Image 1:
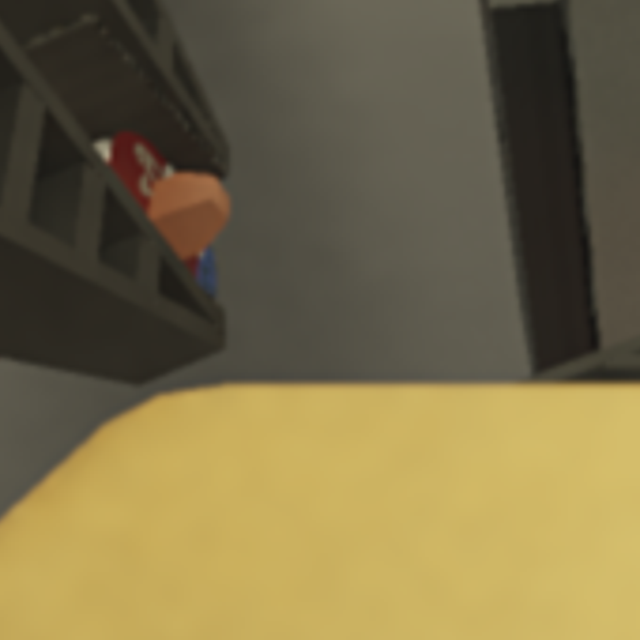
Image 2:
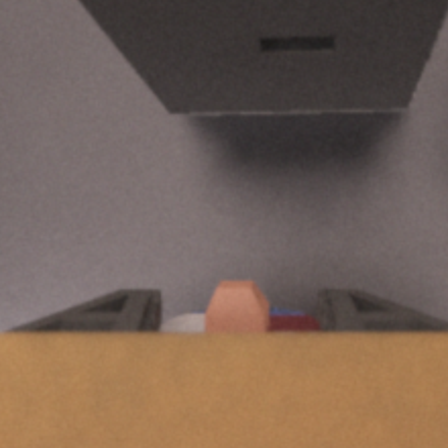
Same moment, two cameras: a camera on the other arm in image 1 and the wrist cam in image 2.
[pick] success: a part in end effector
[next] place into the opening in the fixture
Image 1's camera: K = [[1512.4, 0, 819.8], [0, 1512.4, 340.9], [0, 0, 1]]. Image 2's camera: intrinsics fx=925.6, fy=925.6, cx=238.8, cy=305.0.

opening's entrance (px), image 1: (503, 151)
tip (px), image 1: (221, 198)
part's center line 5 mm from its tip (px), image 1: (173, 218)
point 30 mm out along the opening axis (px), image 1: (165, 191)
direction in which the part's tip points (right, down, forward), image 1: [0.92, -0.39, 0.01]
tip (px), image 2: (235, 284)
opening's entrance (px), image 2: (297, 45)
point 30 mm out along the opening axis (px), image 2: (297, 309)
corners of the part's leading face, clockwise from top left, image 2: (220, 281), (253, 280), (250, 287), (217, 288)
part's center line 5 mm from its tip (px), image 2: (237, 323)
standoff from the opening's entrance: 27.0 mm
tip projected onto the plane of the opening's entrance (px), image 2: (235, 62)
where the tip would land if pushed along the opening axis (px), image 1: (503, 164)
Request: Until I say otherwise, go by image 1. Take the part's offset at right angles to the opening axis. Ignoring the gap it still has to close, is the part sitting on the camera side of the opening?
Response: No
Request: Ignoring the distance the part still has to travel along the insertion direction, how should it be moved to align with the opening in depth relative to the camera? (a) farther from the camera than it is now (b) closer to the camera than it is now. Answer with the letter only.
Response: b
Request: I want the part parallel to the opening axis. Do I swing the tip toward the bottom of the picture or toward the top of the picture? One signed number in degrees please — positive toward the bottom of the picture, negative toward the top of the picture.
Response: 16
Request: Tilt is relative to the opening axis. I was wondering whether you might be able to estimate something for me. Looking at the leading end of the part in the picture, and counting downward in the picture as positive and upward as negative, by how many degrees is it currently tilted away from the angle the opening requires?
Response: -16°
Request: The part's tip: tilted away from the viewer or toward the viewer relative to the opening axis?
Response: toward
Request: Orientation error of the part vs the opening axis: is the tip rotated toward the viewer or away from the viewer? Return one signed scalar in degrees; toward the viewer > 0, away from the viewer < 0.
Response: 9
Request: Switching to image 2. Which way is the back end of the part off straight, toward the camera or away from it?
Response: Away from the camera, by 18°.
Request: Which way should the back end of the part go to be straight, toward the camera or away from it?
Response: Toward the camera, by 18°.
